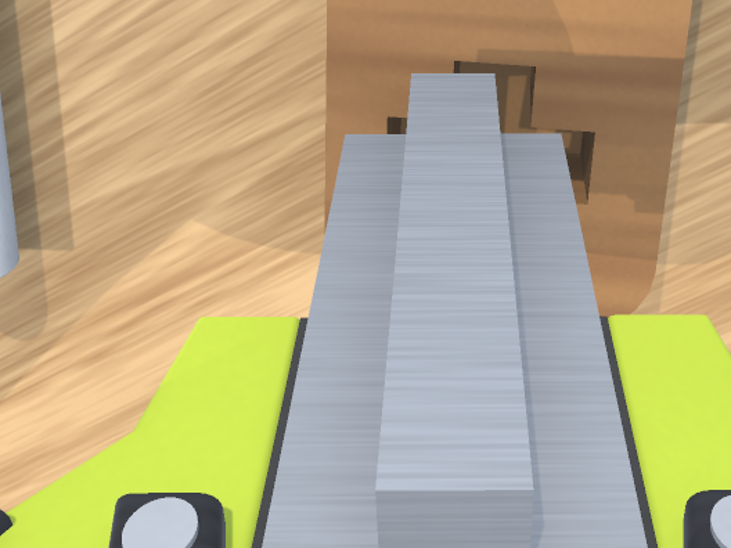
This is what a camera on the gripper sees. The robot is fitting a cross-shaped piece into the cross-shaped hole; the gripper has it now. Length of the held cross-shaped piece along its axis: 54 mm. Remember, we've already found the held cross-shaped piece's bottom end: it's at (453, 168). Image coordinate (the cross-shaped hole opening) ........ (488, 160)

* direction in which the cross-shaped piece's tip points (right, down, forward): [-0.01, -0.43, 0.90]
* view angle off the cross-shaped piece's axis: 32°
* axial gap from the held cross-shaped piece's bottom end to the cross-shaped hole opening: 5.4 mm
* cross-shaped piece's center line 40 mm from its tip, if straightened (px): (416, 388)
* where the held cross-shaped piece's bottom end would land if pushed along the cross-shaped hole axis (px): (456, 149)
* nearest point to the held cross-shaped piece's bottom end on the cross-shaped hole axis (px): (486, 179)
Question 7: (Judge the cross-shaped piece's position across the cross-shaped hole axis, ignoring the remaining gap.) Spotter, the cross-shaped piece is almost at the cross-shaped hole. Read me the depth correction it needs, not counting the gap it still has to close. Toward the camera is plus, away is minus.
-0.9 mm
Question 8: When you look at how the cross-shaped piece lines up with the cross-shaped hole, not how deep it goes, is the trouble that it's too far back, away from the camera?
No
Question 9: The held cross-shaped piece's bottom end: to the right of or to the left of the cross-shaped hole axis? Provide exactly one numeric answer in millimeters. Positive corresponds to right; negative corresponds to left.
-4.0
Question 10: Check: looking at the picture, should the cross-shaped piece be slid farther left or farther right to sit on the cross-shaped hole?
Farther right
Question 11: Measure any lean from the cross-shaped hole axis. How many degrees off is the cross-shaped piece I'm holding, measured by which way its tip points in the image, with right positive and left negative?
-5°
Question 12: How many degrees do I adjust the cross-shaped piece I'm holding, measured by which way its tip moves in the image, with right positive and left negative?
5°
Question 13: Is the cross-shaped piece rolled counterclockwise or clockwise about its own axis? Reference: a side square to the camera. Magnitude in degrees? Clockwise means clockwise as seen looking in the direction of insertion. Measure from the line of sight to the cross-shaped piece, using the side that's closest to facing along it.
0°
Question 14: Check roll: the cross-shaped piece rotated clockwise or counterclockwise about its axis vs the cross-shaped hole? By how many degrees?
counterclockwise, 3°
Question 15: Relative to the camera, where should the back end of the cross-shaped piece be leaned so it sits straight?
Toward the camera
